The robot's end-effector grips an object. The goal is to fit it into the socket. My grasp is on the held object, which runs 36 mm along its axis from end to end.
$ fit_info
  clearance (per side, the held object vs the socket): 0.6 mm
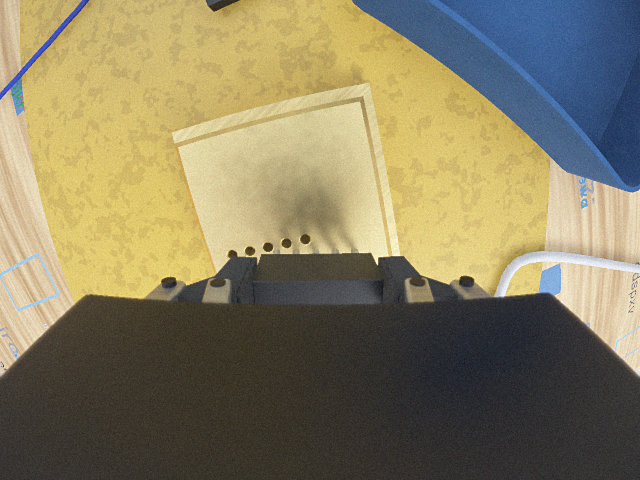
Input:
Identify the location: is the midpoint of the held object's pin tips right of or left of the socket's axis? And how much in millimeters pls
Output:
19.8 mm right

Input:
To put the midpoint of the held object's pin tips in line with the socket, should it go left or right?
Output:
left

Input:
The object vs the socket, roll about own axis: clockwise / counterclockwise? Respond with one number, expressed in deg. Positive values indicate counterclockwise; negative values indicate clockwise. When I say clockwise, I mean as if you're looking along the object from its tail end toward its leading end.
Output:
-12.5

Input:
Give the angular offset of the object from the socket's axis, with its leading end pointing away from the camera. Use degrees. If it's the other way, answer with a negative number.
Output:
1.2

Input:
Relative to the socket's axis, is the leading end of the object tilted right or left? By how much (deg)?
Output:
1.1° left
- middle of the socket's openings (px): (267, 247)
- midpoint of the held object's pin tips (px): (315, 252)
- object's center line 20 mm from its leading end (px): (317, 272)
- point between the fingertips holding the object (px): (317, 273)
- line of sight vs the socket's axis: 22.7°
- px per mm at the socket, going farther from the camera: 2.2
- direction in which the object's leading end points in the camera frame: [-0.05, -0.29, 0.96]
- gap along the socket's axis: 1.8 mm
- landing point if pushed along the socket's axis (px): (315, 250)
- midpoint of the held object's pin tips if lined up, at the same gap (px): (267, 249)
